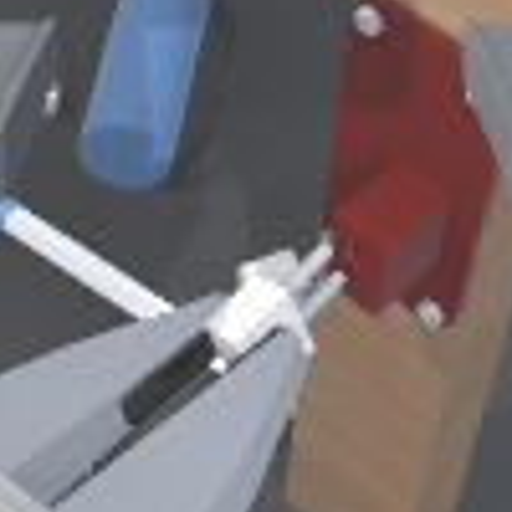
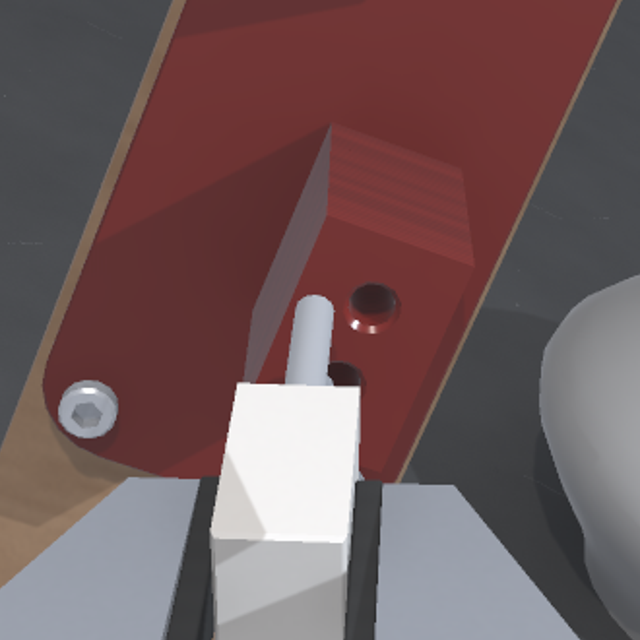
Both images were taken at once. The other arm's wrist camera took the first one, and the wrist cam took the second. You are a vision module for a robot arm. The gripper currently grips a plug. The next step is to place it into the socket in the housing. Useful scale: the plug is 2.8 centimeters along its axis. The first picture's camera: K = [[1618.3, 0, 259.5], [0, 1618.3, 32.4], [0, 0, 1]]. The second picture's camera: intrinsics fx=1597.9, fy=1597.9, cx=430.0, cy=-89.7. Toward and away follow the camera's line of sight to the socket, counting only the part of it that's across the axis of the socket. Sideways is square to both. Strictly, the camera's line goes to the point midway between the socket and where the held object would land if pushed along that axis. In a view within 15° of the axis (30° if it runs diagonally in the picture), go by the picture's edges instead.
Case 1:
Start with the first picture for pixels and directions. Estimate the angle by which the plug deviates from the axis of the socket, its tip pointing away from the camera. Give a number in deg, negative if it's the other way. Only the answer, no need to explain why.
-9
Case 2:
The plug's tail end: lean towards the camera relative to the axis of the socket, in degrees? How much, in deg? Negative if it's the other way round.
-9
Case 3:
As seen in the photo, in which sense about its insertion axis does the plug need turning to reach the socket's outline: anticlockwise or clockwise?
clockwise
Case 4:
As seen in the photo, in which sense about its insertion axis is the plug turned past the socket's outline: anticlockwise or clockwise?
anticlockwise
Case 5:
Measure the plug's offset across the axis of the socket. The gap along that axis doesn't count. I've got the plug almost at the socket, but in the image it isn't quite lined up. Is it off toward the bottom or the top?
top
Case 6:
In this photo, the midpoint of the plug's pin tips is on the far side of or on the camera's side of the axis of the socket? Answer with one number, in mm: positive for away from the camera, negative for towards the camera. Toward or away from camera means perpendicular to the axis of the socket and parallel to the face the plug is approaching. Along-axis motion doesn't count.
1.4
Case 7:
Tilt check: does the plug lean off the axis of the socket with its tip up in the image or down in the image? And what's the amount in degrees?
4° up
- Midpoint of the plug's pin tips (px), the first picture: (333, 262)
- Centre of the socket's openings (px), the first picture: (354, 266)
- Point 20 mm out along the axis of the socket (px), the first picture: (285, 327)
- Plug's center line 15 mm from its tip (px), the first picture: (282, 315)
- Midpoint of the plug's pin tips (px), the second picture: (314, 348)
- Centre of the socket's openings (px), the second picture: (354, 347)
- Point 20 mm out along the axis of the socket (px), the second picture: (352, 493)
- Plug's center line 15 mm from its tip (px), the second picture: (298, 482)
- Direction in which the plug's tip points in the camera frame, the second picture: [0.02, -0.43, 0.90]
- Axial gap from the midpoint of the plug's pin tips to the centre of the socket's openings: 2.2 mm
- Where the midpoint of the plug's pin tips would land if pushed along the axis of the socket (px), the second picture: (315, 334)
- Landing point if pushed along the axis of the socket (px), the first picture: (341, 256)
